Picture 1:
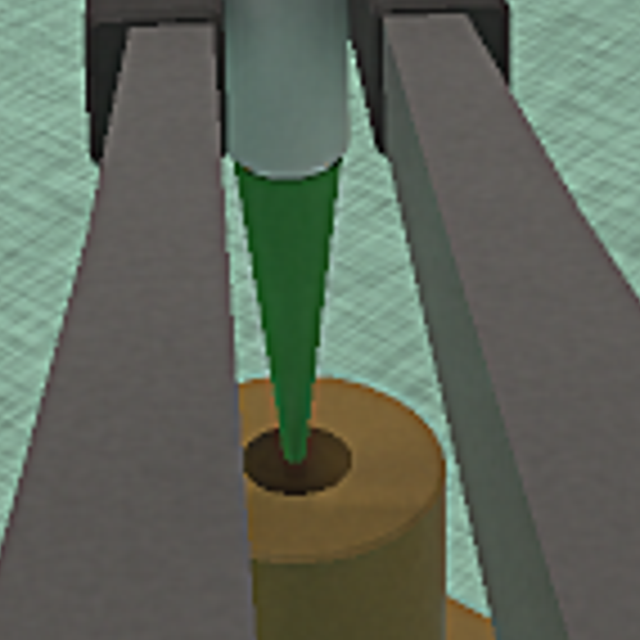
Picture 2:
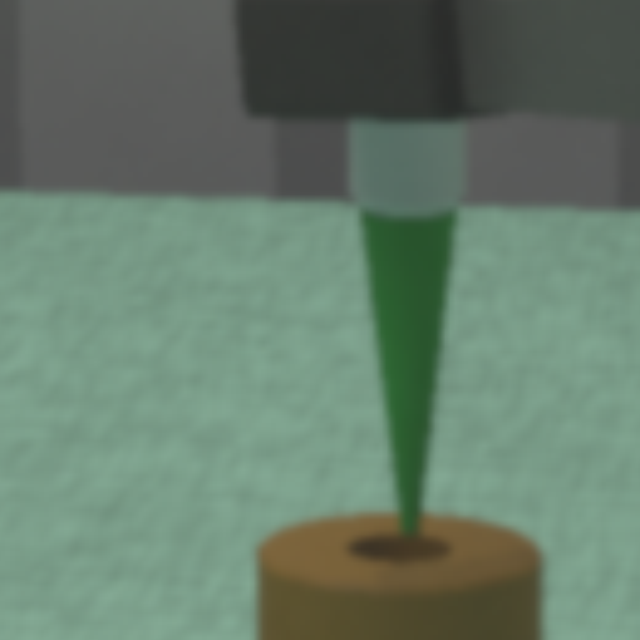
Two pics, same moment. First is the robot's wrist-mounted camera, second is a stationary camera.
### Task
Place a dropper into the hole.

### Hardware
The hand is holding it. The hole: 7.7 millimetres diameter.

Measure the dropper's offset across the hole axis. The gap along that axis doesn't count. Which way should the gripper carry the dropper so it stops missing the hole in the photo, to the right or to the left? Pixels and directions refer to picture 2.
It should carry it to the left.
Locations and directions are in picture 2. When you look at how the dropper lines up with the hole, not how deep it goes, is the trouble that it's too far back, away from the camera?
No
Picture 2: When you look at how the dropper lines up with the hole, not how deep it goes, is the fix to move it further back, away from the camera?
Yes
